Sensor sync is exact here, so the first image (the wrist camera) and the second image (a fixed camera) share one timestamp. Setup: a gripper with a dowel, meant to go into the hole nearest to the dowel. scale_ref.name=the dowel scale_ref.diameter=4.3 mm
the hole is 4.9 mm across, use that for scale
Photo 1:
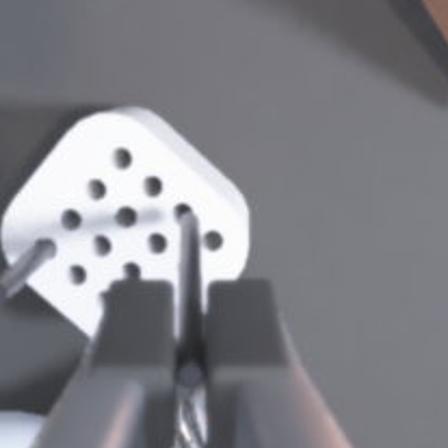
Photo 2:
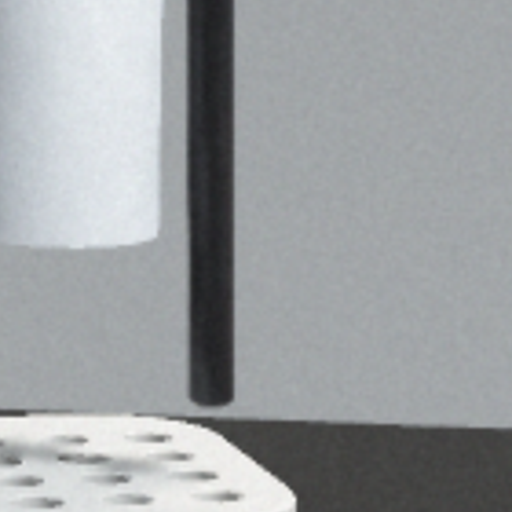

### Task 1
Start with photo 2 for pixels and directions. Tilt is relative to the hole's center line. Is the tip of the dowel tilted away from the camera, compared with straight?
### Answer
Yes
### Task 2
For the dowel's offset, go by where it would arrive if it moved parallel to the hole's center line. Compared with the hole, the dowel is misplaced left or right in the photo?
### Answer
Right
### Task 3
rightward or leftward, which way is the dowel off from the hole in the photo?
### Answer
rightward
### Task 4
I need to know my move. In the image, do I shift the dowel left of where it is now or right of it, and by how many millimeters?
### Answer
Left of it, 1.7 mm
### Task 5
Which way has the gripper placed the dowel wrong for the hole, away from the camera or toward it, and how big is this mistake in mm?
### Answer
Toward the camera, 1.4 mm.
